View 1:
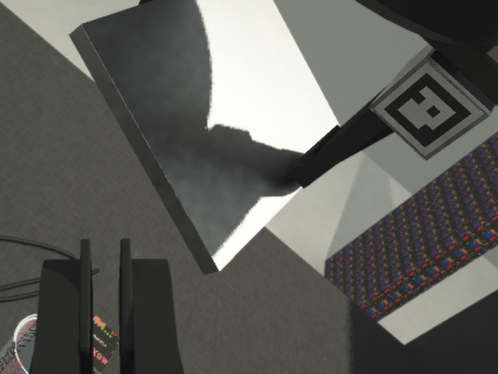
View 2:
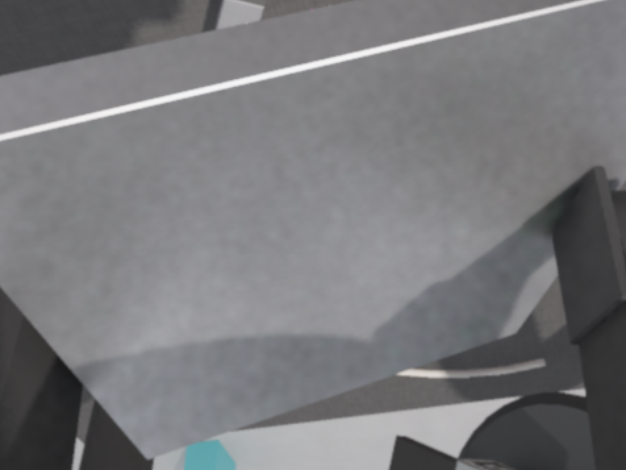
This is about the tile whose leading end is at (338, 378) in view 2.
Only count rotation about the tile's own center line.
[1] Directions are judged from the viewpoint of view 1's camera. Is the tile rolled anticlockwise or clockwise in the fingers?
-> Clockwise
